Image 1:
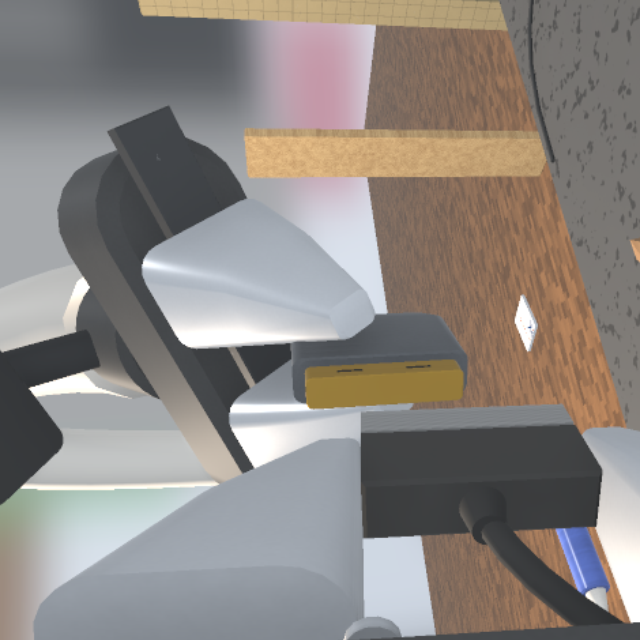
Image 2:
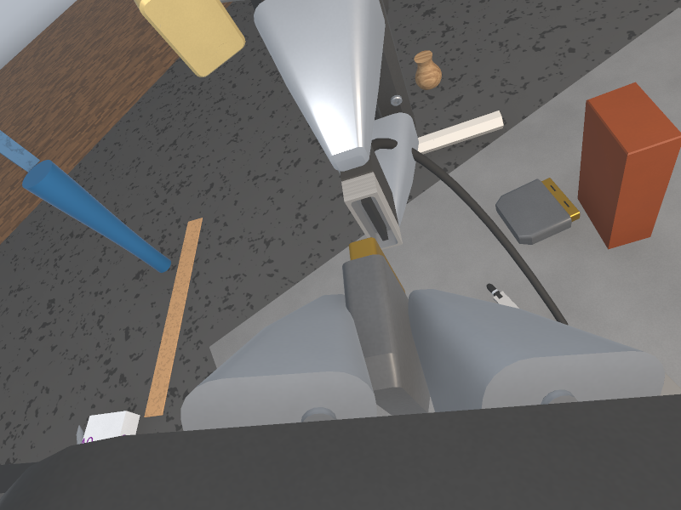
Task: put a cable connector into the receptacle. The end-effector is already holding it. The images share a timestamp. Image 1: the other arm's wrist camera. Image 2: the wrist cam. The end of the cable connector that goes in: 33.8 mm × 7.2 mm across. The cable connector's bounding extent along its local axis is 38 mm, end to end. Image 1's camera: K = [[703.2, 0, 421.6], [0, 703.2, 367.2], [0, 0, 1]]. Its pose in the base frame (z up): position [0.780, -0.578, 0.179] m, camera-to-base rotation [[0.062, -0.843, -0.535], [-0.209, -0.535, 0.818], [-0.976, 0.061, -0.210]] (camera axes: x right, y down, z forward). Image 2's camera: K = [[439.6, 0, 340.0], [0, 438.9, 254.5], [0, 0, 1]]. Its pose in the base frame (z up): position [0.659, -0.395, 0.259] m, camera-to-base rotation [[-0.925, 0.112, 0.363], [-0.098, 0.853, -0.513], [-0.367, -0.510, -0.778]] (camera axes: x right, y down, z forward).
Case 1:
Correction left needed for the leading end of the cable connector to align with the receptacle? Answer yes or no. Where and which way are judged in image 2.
no
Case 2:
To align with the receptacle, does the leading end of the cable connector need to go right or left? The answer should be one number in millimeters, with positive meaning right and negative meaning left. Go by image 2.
+1.5
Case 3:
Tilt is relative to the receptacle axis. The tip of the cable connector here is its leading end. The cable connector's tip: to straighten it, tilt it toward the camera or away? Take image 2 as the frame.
Toward, by 6°.
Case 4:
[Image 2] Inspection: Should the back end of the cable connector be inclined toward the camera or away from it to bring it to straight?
The back end should be inclined 6° away from the camera.
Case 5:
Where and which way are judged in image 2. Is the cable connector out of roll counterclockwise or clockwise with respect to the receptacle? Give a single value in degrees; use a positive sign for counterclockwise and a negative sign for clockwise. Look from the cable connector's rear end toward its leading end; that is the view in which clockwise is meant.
+1
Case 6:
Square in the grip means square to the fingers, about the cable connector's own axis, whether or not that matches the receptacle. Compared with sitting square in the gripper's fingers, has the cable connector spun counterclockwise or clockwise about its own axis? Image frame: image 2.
counterclockwise
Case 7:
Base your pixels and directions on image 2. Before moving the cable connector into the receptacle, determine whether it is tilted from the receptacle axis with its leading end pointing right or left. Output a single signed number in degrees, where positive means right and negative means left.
+1
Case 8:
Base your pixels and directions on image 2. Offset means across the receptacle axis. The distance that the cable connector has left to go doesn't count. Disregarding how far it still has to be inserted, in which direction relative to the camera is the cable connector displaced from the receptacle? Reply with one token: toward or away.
toward
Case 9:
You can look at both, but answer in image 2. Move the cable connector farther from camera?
Yes
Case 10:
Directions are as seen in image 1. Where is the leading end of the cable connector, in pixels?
(386,389)
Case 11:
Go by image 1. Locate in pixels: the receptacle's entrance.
(462,433)
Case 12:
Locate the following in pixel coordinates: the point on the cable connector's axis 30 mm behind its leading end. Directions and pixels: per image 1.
(369,340)
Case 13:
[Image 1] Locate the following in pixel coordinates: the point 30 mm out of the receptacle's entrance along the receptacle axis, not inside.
(444,369)
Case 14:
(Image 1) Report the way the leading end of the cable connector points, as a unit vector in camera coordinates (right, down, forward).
[0.19, 0.38, -0.90]
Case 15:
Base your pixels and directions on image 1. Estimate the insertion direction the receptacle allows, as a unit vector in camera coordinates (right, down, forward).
[0.08, 0.39, -0.92]
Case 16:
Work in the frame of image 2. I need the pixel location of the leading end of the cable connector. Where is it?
(379,269)
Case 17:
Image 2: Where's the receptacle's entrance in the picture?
(376,225)
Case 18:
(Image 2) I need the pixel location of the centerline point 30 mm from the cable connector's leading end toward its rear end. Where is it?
(394,372)
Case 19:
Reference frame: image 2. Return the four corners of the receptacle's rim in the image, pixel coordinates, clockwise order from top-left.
(349,202), (374,195), (398,243), (378,249)
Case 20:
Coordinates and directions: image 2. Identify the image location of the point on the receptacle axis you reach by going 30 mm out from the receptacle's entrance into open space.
(391,308)
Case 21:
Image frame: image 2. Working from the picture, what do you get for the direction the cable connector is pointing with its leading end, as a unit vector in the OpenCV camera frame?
[-0.08, -0.84, 0.54]
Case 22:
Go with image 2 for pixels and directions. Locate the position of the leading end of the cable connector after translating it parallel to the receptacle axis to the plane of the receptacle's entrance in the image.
(368,204)
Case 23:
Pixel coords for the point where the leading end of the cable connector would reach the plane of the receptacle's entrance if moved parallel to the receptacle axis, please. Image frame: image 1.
(390,440)
